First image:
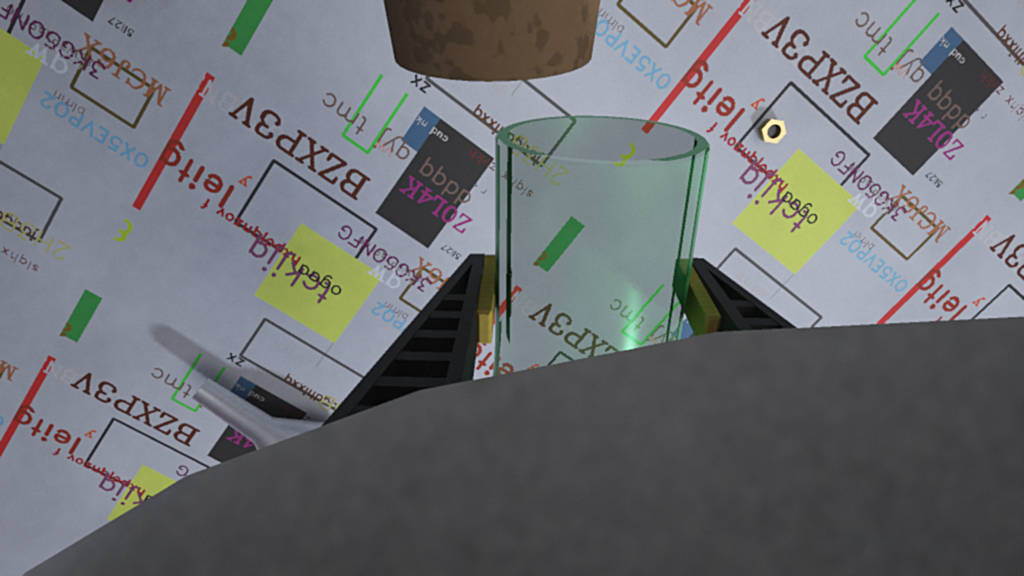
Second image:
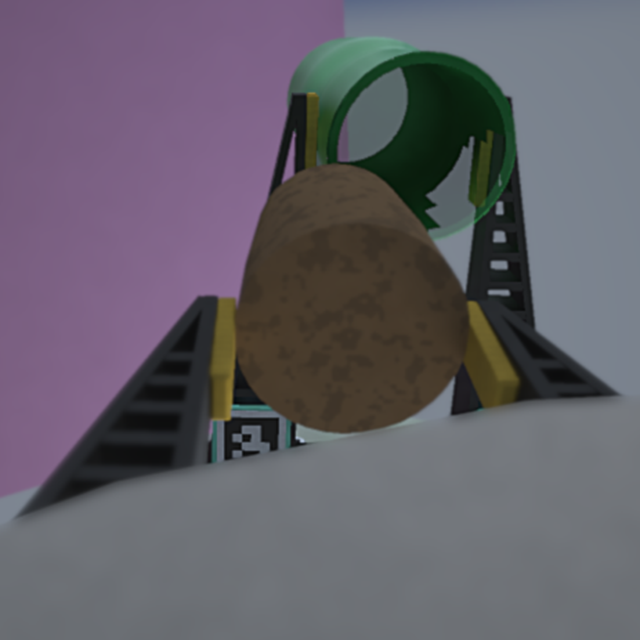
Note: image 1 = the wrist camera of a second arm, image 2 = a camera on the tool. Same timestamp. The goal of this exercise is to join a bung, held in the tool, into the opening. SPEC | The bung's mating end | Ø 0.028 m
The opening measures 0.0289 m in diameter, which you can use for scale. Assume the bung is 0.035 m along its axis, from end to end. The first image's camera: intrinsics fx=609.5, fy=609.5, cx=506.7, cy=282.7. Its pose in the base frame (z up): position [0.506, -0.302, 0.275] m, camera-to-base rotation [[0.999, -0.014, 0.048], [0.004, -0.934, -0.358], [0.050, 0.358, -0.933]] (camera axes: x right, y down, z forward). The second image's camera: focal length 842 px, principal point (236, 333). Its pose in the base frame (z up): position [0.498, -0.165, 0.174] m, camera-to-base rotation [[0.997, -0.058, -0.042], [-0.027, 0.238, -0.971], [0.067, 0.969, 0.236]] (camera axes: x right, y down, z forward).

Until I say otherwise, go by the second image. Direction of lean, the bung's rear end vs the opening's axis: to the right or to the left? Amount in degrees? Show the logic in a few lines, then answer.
Leading end at (331, 238)
30 mm back along its center line: (347, 317)
If it were straight, that would be at (351, 290)
The difference has a component of 2.4 px to the left
At about 7.67 px/mm, that's 2.4 / 7.67 = 0.3 mm
Its rear end leans asin(0.3 / 30) = 1° that way, so its leading end points to the right
Answer: Left, 1°
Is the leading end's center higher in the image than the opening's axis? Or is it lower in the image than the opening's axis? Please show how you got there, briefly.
Leading end at (331, 238), opening at (421, 150)
Gap along the axis ≈ 13.0 mm
Pushed straight in, it lands at (325, 222)
Its miss has a component of 72.2 px toward the bottom of the picture
Scale that way ≈ 5.72 px/mm
Offset = 72.2 / 5.72 = 12.6 mm
Answer: Lower
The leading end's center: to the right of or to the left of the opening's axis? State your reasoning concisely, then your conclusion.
Leading end at (331, 238), opening at (421, 150)
Gap along the axis ≈ 13.0 mm
Pushed straight in, it lands at (325, 222)
Its miss has a component of 92.3 px to the left
Scale that way ≈ 5.72 px/mm
Offset = 92.3 / 5.72 = 16.1 mm
Answer: Left
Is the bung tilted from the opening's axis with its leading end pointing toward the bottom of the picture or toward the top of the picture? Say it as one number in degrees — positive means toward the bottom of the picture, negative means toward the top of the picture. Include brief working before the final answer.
Leading end at (331, 238)
30 mm back along its center line: (347, 317)
If it were straight, that would be at (351, 290)
The difference has a component of 27.9 px toward the bottom of the picture
At about 7.32 px/mm, that's 27.9 / 7.32 = 3.8 mm
Its rear end leans asin(3.8 / 30) = 7° that way, so its leading end points toward the top of the picture
Answer: -7
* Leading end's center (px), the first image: (493, 54)
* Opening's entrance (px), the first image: (600, 136)
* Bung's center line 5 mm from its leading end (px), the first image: (492, 12)
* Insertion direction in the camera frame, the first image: [-0.01, 0.90, 0.44]
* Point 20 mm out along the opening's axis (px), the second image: (446, 167)
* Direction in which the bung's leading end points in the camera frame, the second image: [0.03, -0.45, 0.89]
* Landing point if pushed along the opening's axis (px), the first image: (493, 155)
